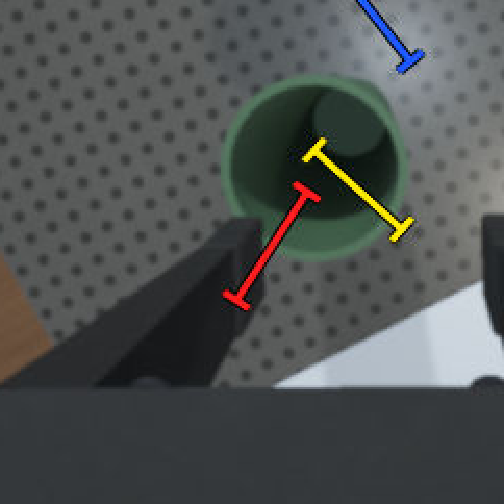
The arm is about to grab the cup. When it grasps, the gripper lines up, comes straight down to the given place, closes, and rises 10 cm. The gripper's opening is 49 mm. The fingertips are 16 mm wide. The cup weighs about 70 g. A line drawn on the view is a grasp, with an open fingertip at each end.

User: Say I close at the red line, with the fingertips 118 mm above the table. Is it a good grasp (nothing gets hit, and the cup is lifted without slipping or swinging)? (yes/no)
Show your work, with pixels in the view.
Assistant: Open fingertips: (236, 300) and (307, 192)
Way in: clear.
Between the pads: nothing. They close 3 mm short of it.
Answer: no
